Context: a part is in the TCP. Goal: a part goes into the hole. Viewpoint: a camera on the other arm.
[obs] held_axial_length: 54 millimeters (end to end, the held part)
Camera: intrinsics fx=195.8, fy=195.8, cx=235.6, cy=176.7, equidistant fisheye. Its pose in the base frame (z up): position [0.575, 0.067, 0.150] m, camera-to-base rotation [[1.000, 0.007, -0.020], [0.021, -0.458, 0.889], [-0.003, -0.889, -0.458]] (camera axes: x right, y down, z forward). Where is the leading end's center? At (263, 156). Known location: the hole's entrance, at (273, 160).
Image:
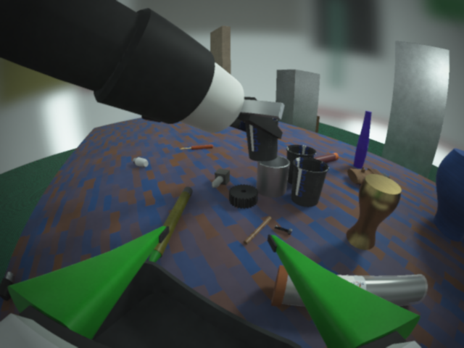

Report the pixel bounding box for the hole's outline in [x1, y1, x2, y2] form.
[258, 155, 288, 167]
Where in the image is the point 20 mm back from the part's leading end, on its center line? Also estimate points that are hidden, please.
(262, 143)
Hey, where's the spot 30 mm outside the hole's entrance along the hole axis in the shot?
(275, 140)
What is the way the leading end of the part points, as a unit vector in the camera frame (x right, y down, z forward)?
[0.08, 0.91, 0.41]
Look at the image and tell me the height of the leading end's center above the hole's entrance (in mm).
2
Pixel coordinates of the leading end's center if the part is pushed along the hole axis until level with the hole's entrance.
(263, 157)
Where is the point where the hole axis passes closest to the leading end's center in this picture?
(273, 159)
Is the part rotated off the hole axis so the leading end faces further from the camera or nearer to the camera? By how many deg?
2° nearer
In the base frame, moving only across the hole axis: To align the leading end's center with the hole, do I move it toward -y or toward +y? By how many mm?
Can't tell exactly from this view: somewhere between 20 mm -y and 5 mm -y. A closer look or another angle would help.
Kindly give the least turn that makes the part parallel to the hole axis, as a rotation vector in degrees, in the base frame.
[3, 5, 0]
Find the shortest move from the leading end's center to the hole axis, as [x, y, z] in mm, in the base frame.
[14.0, -10.1, 0.0]
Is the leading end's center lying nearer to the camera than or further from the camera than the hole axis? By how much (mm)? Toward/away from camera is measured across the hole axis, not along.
Hard to tell from this view: probably between 4 mm nearer and 12 mm further. I'd look again from closer, or from another side.
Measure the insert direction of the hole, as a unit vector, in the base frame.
[0.00, 0.00, -1.00]
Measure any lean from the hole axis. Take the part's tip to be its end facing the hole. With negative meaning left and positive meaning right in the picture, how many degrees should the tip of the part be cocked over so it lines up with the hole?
-5°
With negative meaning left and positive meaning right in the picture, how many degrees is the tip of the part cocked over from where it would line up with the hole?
5°
